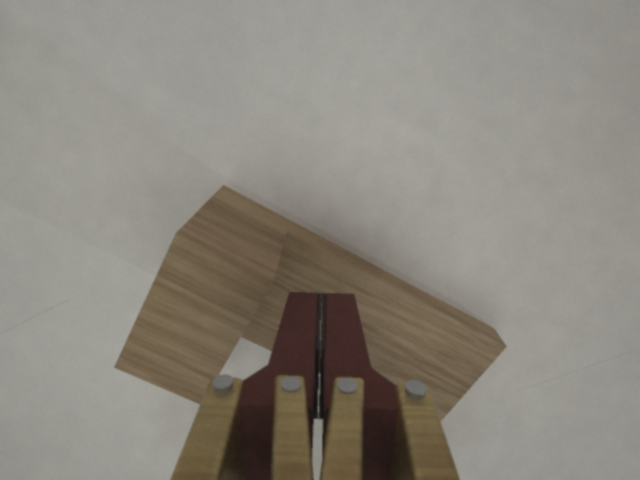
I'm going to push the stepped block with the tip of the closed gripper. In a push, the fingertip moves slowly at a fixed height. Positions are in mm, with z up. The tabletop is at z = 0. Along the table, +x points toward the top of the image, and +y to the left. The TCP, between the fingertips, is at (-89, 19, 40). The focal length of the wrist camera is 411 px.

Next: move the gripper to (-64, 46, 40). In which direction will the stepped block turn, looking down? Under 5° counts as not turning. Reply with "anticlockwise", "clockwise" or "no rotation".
anticlockwise

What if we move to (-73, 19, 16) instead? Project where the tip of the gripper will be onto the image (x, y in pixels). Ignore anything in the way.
(321, 252)

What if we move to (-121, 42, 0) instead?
(273, 333)
